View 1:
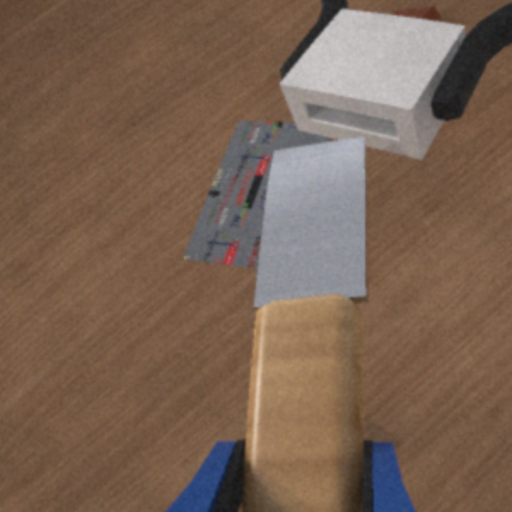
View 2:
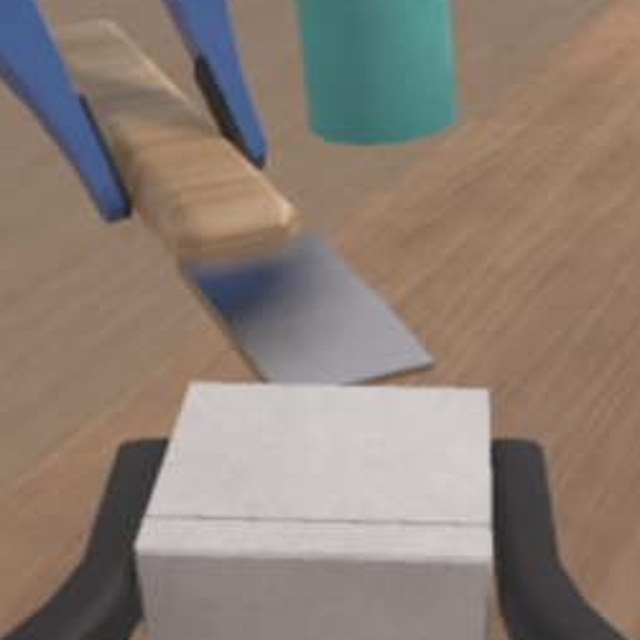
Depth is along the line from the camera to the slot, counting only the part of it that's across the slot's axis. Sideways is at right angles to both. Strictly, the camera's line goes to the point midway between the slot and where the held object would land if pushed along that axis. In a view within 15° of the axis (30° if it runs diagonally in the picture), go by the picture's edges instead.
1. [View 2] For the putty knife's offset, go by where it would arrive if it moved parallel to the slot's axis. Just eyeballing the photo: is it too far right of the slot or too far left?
It's too far right.

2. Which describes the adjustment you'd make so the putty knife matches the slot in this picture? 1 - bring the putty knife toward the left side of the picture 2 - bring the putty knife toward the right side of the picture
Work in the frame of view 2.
1

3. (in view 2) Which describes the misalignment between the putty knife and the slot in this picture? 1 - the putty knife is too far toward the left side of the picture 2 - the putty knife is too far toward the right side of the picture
2

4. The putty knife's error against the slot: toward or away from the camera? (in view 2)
Toward

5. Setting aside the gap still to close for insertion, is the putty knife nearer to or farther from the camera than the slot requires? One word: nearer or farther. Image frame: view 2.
nearer

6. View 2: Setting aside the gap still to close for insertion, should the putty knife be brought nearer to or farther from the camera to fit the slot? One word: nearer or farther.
farther

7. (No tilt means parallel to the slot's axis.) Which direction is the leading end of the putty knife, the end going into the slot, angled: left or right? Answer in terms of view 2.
right

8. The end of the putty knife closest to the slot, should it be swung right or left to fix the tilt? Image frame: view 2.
It should be swung left.

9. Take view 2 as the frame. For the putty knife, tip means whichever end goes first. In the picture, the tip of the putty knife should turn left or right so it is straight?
left
